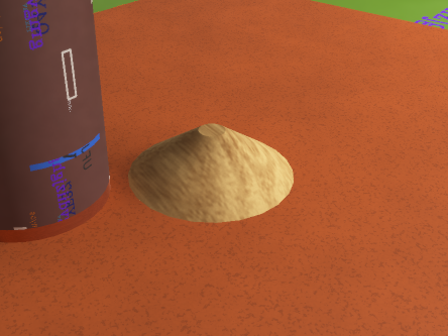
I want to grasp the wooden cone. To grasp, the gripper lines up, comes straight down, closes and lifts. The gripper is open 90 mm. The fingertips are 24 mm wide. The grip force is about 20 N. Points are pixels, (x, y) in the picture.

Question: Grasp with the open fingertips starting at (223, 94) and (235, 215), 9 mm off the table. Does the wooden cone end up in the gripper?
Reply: No
